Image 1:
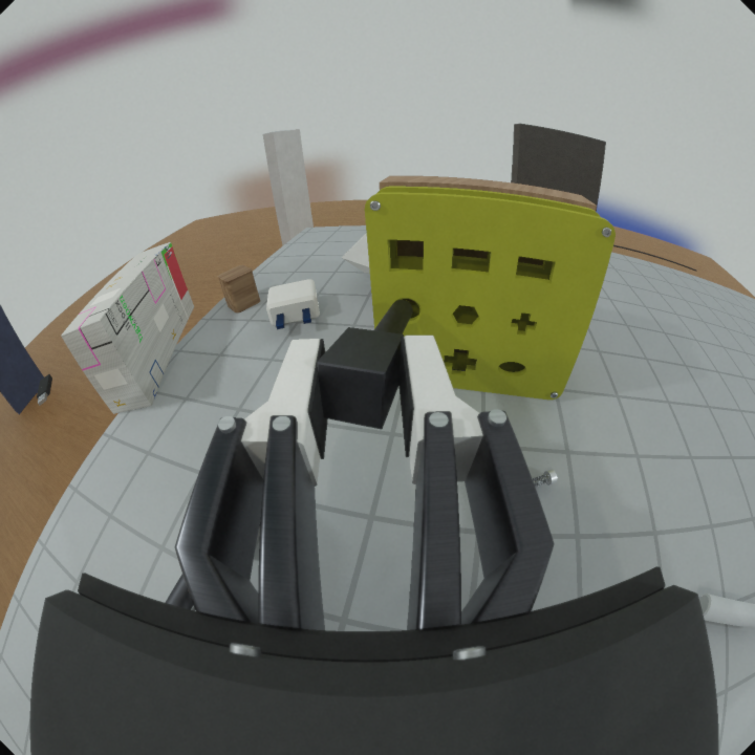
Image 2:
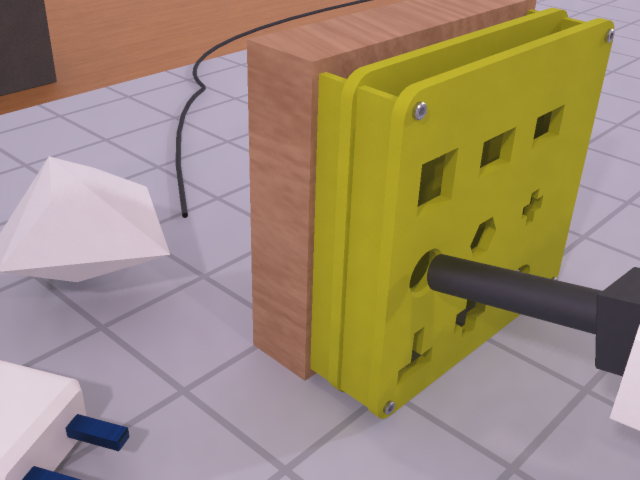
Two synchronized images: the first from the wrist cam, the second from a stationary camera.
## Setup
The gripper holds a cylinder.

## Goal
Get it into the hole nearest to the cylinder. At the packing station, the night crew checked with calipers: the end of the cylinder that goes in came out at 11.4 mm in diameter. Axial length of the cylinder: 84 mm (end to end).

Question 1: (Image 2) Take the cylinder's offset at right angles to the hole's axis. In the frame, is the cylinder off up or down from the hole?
up
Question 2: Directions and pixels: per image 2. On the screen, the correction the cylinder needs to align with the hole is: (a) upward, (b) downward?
(b) downward
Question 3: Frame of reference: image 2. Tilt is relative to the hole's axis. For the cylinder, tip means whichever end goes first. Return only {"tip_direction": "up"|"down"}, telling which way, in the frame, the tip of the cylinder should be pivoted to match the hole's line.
{"tip_direction": "up"}
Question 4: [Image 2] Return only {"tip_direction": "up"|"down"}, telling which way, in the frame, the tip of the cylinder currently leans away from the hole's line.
{"tip_direction": "down"}
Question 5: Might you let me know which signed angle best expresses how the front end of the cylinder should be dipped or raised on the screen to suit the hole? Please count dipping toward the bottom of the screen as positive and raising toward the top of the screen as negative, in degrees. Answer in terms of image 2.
-11°
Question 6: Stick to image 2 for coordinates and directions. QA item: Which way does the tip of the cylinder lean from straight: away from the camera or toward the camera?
The tip leans 8° away from the camera.
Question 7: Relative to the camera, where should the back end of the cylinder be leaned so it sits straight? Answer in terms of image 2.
Away from the camera
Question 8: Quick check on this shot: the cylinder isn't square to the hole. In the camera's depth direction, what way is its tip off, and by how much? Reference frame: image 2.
Away from the camera, 8°
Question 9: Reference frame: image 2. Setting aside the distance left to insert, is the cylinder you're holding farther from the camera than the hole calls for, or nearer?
Nearer
